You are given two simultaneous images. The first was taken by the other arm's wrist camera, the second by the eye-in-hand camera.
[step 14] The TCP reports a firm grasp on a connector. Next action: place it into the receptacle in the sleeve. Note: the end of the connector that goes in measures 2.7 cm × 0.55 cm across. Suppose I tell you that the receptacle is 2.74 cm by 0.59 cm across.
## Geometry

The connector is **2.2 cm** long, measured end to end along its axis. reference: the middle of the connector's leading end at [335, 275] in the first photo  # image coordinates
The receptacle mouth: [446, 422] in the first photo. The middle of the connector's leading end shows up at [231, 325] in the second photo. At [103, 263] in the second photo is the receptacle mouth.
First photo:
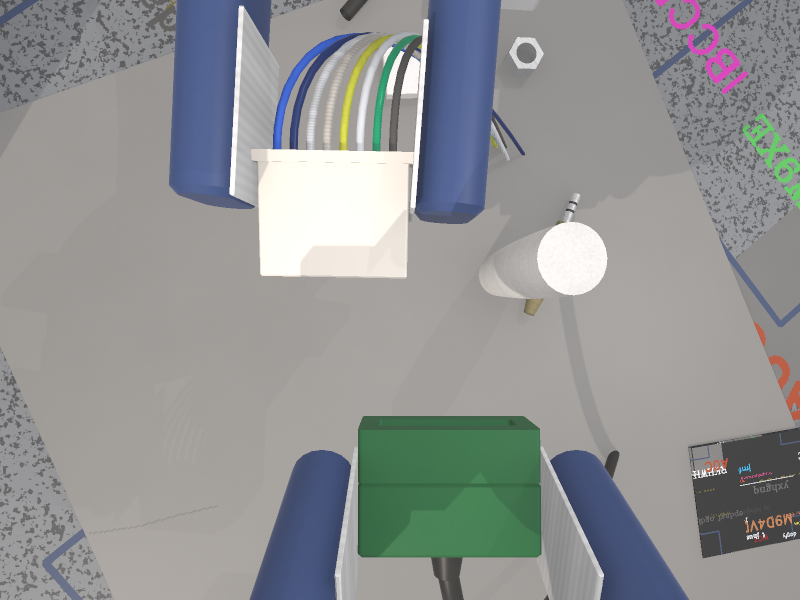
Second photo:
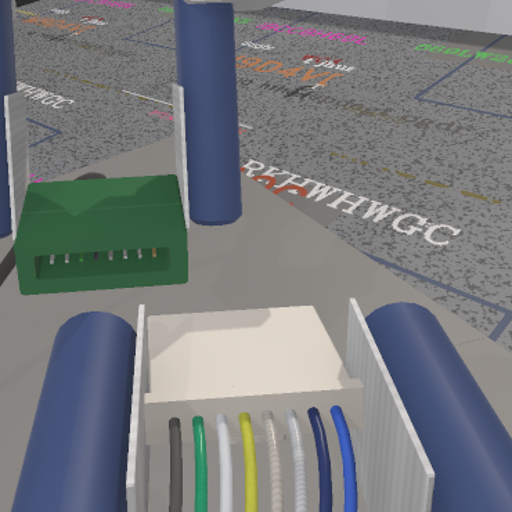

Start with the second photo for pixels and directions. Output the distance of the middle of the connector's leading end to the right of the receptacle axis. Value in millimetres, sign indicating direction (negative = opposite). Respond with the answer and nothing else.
22
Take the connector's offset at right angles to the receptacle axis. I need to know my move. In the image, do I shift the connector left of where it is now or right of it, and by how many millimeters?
Left of it, 22 mm
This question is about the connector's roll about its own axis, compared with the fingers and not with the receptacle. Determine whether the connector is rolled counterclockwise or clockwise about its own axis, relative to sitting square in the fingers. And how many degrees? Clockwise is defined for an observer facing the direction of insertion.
Counterclockwise, 1°
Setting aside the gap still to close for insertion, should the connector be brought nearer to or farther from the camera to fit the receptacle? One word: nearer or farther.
farther
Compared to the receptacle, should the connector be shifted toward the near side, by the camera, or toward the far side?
Toward the far side, 7 mm.
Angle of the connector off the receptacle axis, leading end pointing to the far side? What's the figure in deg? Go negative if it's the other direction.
12
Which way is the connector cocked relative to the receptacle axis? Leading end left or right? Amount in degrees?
Right, 1°
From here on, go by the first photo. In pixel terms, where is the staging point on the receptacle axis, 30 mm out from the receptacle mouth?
[445, 274]
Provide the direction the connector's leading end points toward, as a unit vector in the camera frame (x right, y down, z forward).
[-0.02, 0.99, 0.16]
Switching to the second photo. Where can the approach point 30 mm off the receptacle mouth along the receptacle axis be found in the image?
[100, 376]
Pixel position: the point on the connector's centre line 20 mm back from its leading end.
[252, 404]
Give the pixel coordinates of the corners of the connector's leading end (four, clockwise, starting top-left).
[147, 315], [313, 304], [313, 335], [148, 346]
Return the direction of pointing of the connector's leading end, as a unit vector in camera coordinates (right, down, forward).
[-0.06, -0.19, 0.98]
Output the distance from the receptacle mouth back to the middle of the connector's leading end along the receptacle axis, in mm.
29 mm
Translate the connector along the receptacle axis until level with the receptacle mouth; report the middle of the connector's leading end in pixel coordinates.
[208, 224]
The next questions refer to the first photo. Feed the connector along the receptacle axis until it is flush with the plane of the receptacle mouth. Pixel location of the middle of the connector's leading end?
[334, 431]
